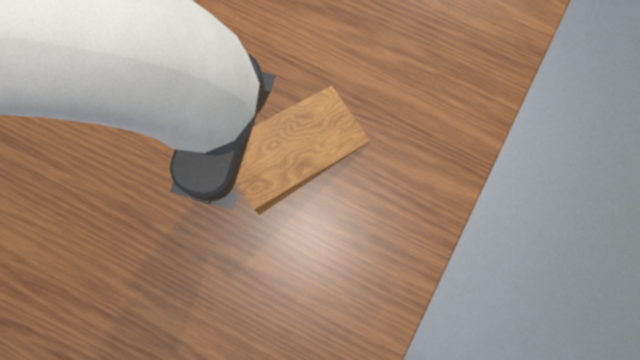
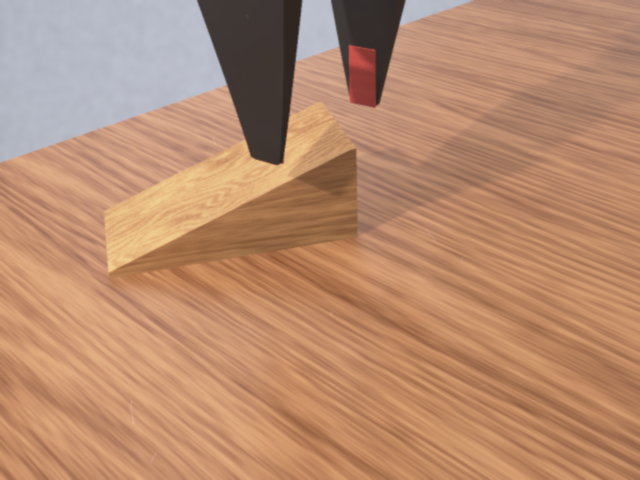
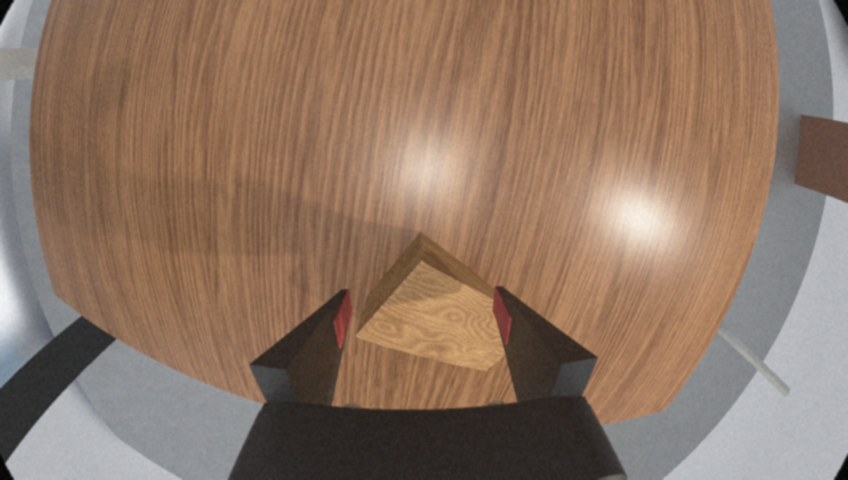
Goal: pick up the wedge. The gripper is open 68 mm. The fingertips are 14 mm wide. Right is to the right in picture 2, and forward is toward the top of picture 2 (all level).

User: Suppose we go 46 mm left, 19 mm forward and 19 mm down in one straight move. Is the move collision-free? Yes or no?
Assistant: No
